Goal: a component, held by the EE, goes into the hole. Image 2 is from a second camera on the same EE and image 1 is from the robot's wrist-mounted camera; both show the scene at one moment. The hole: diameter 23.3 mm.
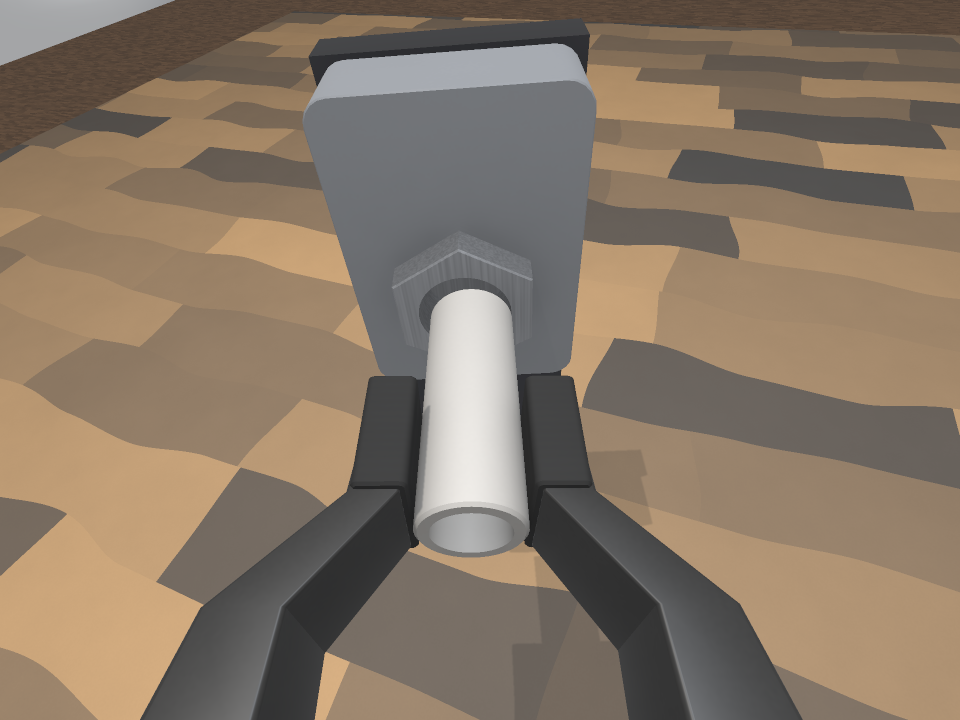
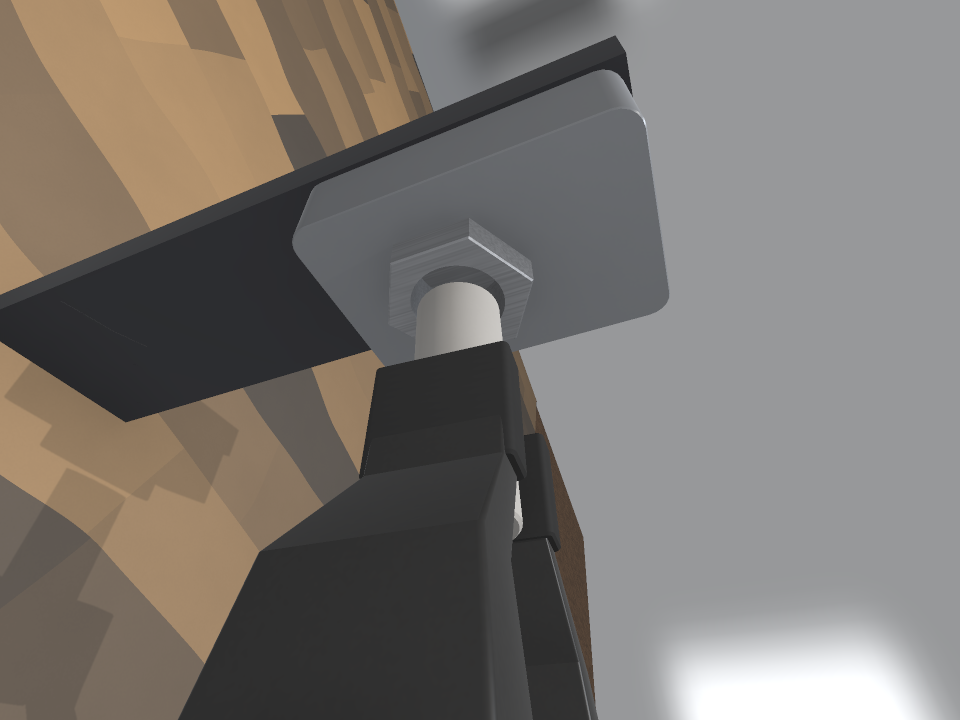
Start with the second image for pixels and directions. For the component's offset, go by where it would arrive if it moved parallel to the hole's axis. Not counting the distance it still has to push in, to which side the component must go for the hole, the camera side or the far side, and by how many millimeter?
To the camera side, 1.6 mm.
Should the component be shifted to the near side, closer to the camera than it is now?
Yes
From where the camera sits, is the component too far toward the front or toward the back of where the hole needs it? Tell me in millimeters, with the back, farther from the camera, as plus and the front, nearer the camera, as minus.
+1.6 mm
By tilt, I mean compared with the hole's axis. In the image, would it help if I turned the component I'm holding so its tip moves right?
Yes
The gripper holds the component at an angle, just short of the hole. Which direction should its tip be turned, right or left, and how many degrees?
Right, 2 degrees
